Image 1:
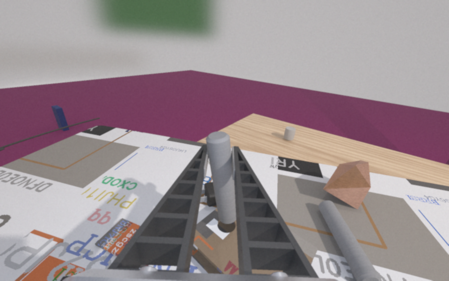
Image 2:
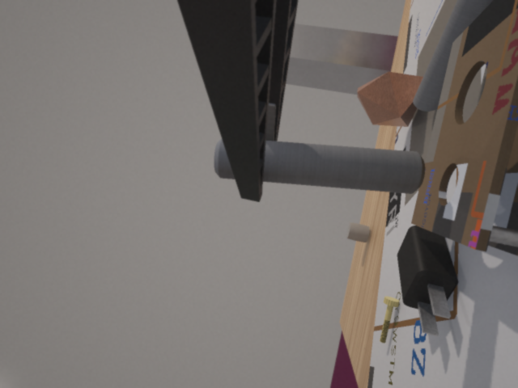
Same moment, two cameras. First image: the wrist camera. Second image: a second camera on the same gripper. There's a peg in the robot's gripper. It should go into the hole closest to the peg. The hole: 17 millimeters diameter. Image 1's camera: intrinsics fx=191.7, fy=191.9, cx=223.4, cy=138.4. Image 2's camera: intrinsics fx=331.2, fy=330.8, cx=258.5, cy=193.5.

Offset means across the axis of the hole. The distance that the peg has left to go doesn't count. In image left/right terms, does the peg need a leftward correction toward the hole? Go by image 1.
Yes

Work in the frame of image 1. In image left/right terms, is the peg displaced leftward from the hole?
No

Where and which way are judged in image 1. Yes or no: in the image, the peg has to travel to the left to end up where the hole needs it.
Yes

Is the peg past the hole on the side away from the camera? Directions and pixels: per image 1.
No

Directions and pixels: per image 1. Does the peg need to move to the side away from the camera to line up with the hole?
Yes

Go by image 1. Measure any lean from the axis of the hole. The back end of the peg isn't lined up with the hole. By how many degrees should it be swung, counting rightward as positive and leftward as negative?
+9°

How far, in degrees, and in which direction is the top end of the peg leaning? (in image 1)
9° to the left

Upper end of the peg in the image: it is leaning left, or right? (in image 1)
left
